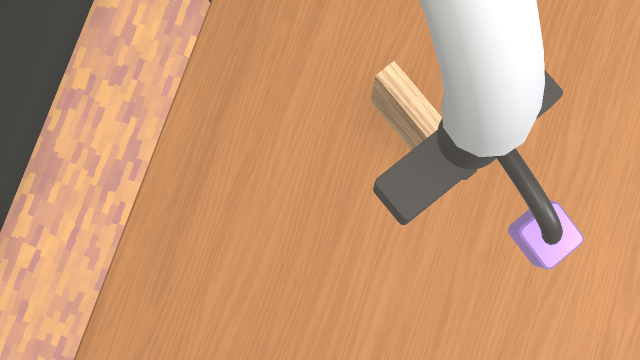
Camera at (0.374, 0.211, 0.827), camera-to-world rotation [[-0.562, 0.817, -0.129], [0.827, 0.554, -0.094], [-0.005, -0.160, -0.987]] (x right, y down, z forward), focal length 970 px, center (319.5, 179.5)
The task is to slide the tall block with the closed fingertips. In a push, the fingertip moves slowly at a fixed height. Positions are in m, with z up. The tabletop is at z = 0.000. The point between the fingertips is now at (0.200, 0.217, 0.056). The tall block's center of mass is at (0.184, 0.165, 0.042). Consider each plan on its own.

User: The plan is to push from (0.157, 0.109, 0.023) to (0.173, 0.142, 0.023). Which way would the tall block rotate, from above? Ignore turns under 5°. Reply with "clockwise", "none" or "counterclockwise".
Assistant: none

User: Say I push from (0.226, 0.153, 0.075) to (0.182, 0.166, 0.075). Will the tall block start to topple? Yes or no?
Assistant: Yes

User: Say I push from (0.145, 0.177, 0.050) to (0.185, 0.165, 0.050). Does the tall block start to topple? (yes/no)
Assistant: yes

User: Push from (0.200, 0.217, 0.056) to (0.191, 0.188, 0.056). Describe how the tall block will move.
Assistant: It slides along with almost no turn.
